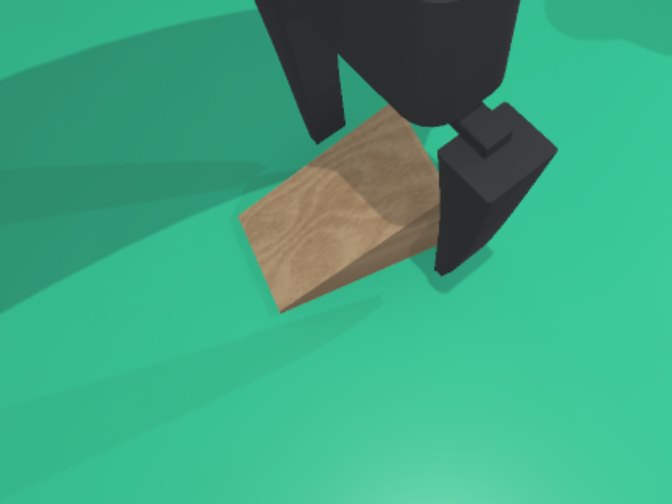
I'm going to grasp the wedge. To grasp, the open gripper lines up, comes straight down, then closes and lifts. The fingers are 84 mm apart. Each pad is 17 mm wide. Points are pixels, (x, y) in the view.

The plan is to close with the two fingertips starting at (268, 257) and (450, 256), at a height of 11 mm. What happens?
It slips out of the fingers as they lift.
